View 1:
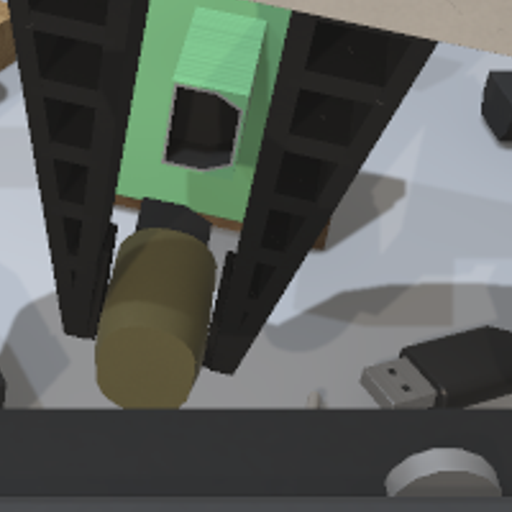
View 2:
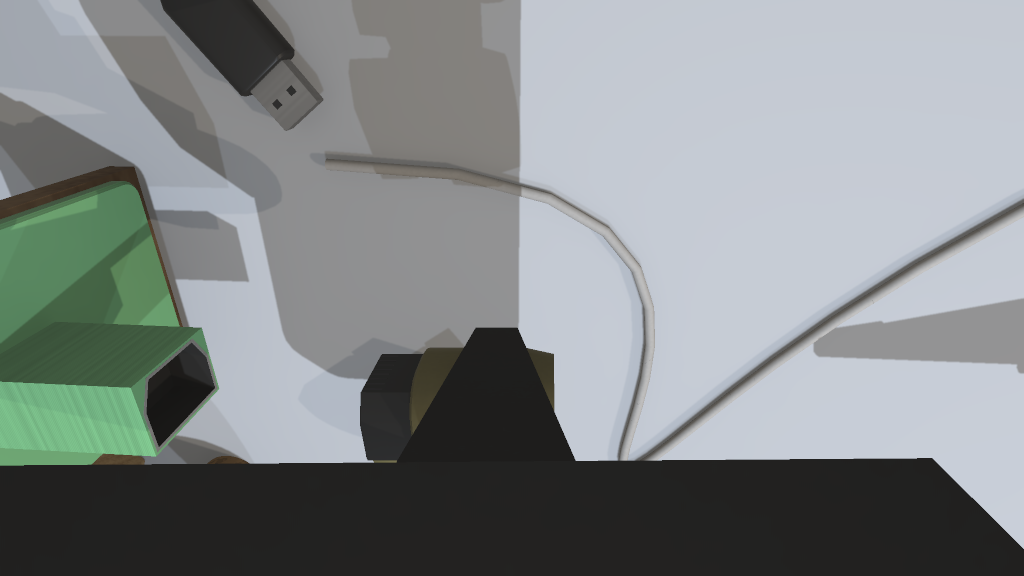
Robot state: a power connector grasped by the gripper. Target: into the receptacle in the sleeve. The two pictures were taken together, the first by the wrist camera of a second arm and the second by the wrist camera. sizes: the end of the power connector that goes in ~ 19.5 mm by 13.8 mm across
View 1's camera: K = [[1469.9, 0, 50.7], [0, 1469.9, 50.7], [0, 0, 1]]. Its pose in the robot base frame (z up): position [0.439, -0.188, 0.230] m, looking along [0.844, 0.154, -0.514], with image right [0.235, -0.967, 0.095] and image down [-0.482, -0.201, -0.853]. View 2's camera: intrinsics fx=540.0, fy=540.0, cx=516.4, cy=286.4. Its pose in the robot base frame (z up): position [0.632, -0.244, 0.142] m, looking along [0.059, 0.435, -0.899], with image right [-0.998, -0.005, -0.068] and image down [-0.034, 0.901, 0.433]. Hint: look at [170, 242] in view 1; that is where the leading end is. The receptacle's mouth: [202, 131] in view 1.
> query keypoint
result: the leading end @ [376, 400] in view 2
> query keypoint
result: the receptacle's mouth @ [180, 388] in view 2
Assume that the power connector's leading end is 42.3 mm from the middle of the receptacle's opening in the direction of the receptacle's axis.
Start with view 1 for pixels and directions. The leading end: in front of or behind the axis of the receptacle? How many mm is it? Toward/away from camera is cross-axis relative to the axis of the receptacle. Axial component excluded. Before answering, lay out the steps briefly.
View 1: leading end at [170, 242], receptacle at [202, 131]
View 2: leading end at [376, 400], receptacle at [180, 388]
Let g be the gap along the axis, d the offset away from view 1's camera, and s the offset to the right in view 1
s ≈ -0.1 mm
In view 1 it looks 22.5 mm out along the axis: 0.55 g + 0.84 d = 22.5
In view 2 it looks 34.5 mm out along the axis: 0.83 g + 0.47 d - 0.31 s = 34.5
Solving: g = 41.9 mm, d = -0.6 mm
Answer: 0.6 mm in front
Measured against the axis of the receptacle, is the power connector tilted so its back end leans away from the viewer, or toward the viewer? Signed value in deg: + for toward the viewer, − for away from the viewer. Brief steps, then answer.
Leading end at [170, 242]
30 mm back along its center line: [150, 346]
If it were straight, that would be at [142, 343]
The difference has a component of 0.4 px away from the viewer
At about 4.3 px/mm, that's 0.4 / 4.3 = 0.1 mm
Its back end leans asin(0.1 / 30) = 0° that way
Answer: 0
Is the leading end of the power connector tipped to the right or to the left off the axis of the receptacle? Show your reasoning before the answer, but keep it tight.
Leading end at [170, 242]
30 mm back along its center line: [150, 346]
If it were straight, that would be at [142, 343]
The difference has a component of 7.7 px to the right
At about 5.72 px/mm, that's 7.7 / 5.72 = 1.3 mm
Its back end leans asin(1.3 / 30) = 2° that way, so its leading end points to the left
Answer: left
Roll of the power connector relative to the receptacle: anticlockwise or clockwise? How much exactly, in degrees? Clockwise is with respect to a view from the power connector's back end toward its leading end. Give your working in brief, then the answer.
Across its leading end, its midline runs from [135, 235] to [206, 250]
Matched to the receptacle, that would run from [135, 236] to [206, 249]
So it's rolled about 1° clockwise
Answer: 1 degree clockwise
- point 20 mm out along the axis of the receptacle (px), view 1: [188, 182]
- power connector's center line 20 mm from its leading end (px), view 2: [472, 401]
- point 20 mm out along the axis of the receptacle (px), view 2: [272, 392]
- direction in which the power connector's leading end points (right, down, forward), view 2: [-1.00, 0.01, 0.07]
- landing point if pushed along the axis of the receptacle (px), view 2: [177, 391]
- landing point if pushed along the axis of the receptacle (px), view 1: [203, 127]
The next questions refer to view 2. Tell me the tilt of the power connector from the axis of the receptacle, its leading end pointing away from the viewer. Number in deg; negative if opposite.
1
